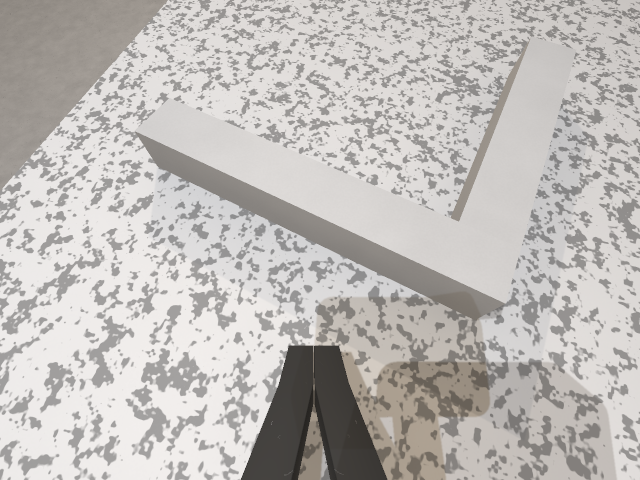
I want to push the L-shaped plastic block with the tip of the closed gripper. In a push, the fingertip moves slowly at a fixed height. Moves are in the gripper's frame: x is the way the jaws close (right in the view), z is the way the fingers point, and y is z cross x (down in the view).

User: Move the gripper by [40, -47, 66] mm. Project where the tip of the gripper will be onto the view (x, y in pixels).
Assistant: [400, 171]

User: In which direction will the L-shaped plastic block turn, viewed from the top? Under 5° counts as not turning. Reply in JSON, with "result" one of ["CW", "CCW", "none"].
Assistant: {"result": "none"}

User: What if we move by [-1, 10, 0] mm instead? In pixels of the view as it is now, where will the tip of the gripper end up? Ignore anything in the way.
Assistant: [311, 375]

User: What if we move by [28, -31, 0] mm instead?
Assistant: [403, 281]

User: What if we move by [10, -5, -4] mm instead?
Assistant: [343, 353]

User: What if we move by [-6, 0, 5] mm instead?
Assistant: [296, 344]

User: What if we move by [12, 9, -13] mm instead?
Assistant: [351, 402]
